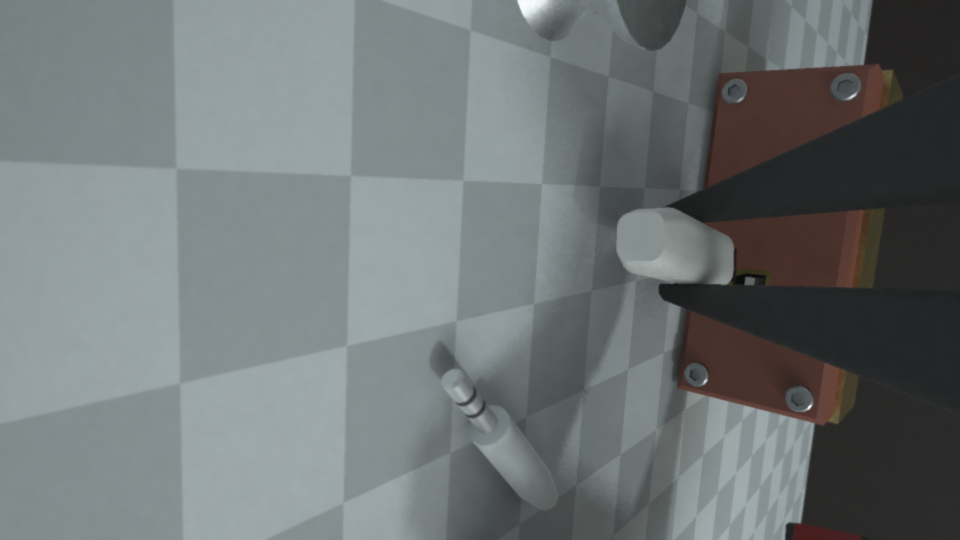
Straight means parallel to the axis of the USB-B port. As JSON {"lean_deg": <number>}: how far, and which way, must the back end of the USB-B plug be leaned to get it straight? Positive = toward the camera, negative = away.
{"lean_deg": -3.0}

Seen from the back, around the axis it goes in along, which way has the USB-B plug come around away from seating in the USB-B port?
Counterclockwise

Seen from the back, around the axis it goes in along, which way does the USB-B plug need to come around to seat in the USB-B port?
Clockwise

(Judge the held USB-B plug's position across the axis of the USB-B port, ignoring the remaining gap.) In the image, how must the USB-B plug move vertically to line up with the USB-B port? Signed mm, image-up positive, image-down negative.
-6.2 mm

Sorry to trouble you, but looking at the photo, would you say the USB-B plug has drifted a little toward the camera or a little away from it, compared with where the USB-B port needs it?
away

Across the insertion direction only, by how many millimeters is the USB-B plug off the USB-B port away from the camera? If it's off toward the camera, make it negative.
+3.1 mm

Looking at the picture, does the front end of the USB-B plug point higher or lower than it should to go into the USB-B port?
lower
